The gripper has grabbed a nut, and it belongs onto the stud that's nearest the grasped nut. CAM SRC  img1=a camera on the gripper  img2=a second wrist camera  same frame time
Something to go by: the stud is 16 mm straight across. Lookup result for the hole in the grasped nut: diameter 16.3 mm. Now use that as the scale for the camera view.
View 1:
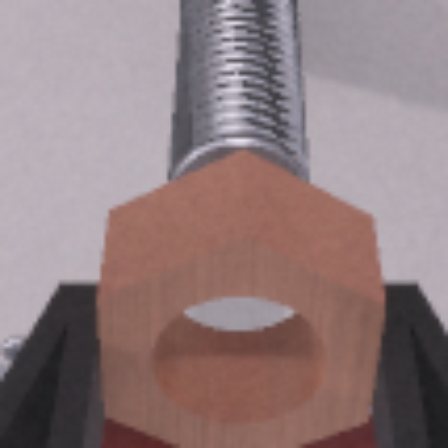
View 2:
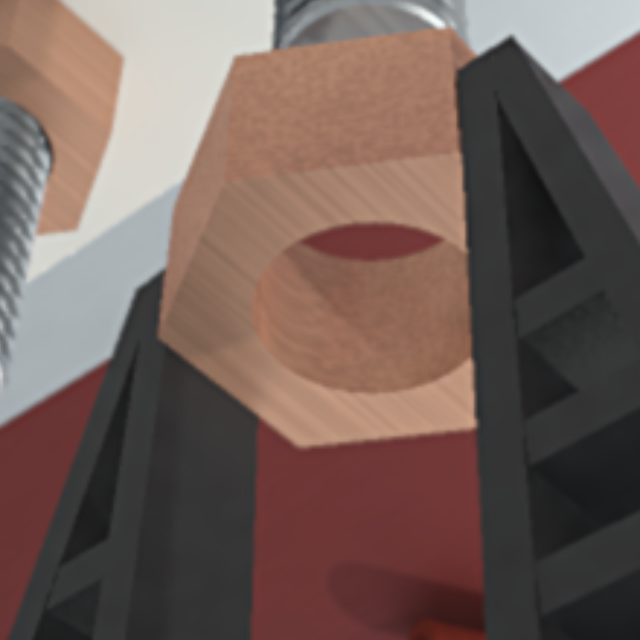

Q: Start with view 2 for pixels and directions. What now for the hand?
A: It's lined up and straight, so slide it straight on.
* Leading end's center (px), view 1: [239, 271]
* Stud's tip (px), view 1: [239, 200]
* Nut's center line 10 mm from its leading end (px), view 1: [239, 337]
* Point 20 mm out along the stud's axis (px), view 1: [239, 323]
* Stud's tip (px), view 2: [370, 81]
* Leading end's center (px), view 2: [370, 180]
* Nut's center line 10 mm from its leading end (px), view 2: [372, 274]
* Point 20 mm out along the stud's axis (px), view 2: [372, 256]
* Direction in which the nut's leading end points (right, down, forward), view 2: [0.00, -0.68, 0.73]
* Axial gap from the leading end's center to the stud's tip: 11.9 mm
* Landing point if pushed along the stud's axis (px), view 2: [369, 81]
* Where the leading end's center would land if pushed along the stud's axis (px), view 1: [239, 201]
